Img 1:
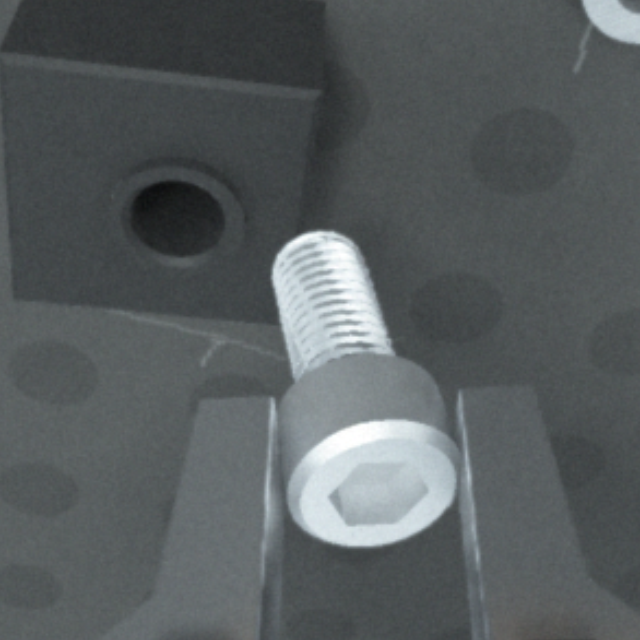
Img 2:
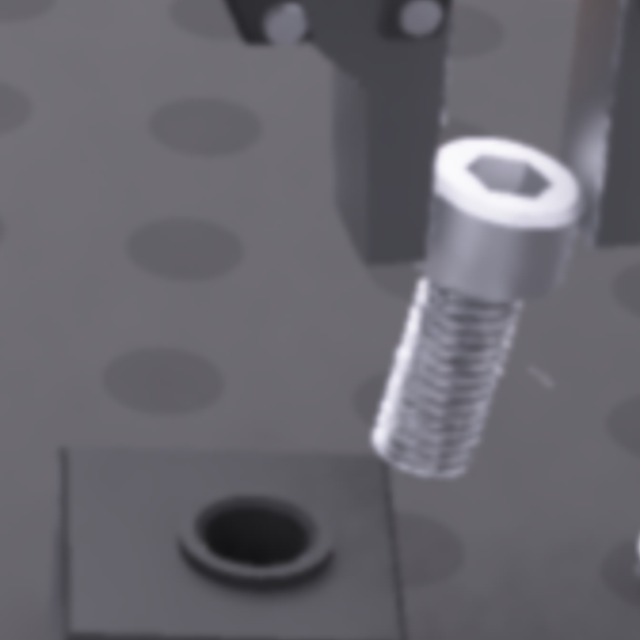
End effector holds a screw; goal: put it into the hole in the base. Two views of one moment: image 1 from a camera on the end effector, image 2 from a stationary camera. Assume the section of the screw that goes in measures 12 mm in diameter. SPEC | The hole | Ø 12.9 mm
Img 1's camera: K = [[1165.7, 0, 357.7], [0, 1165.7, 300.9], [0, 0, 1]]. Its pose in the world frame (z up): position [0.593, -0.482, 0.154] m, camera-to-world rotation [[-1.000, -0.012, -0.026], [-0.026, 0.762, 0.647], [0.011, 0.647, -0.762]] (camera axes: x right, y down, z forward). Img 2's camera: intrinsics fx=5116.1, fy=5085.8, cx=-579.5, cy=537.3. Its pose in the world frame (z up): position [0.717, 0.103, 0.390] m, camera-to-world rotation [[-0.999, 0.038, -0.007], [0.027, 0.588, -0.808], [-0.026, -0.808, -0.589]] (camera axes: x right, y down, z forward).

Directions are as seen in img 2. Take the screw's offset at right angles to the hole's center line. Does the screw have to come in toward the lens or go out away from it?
in
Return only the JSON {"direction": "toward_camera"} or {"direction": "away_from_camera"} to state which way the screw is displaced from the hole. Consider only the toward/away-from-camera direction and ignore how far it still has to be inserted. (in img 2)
{"direction": "away_from_camera"}
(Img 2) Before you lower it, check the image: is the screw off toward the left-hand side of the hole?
No
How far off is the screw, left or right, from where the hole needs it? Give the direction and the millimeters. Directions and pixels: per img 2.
18.3 mm right
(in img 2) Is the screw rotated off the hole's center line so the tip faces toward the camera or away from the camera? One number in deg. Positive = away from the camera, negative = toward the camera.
-4
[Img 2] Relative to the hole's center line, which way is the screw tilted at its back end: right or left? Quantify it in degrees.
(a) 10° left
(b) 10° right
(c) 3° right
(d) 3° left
b
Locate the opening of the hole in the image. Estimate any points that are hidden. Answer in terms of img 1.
(176, 224)
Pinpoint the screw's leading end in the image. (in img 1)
(317, 266)
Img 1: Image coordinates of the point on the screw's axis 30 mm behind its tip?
(362, 434)
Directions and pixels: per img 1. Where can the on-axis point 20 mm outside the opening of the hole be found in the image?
(159, 323)
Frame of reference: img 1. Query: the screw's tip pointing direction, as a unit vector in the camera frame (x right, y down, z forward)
[-0.19, -0.62, 0.76]
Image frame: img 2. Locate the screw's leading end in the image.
(420, 453)
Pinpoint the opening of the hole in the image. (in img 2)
(256, 531)
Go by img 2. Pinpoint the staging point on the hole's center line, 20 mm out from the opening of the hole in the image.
(268, 394)
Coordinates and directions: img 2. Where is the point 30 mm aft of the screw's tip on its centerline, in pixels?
(487, 239)
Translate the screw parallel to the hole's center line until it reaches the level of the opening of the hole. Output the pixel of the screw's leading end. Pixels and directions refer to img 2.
(413, 520)
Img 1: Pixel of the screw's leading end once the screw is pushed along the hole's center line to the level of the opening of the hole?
(318, 220)
